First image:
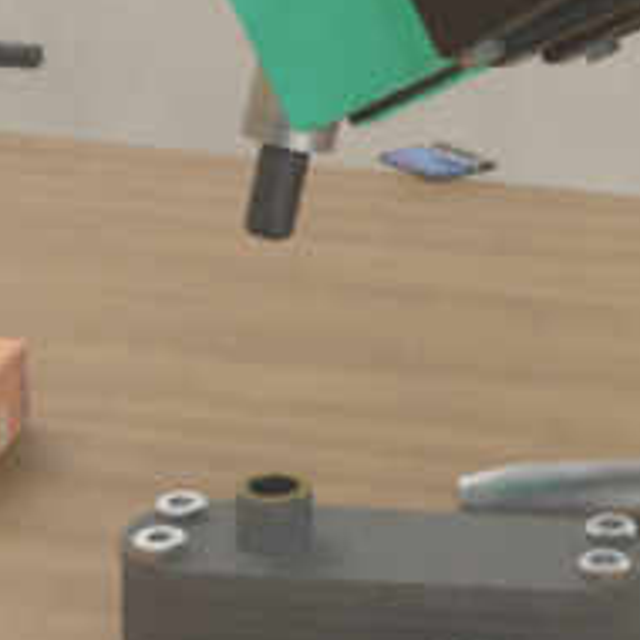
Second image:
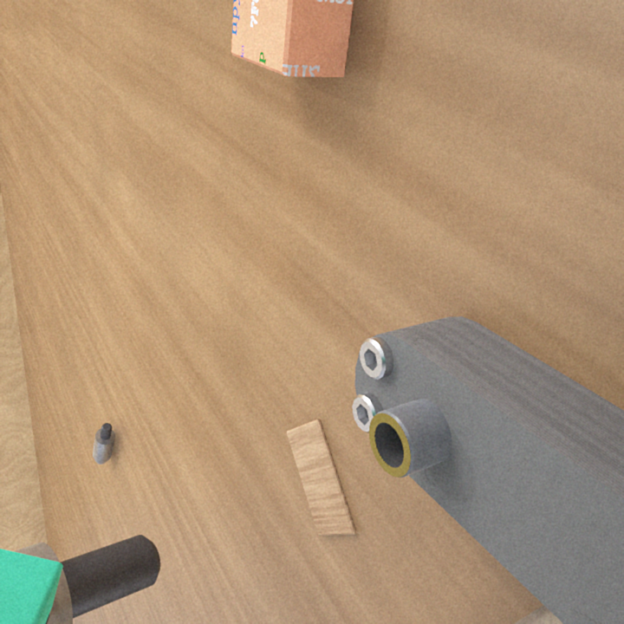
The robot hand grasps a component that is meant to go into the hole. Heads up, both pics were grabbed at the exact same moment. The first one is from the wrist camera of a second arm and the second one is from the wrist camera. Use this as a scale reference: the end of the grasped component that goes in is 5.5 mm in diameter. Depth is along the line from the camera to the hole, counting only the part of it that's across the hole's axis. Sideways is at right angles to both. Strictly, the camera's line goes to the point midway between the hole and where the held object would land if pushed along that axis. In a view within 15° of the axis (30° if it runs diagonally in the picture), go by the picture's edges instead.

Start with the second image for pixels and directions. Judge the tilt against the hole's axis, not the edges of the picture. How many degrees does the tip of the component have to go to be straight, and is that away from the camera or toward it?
15°, toward the camera
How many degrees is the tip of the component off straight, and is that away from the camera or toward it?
15°, away from the camera
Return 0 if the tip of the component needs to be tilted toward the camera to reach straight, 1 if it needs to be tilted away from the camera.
0
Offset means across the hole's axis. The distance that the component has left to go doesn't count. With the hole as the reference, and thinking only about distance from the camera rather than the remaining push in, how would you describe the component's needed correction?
Closer to the camera
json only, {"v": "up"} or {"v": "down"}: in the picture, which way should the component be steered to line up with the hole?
{"v": "up"}
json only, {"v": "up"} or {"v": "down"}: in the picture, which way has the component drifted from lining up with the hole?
{"v": "down"}
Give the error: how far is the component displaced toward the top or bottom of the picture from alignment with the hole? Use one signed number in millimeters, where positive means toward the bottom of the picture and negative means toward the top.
+2.6 mm
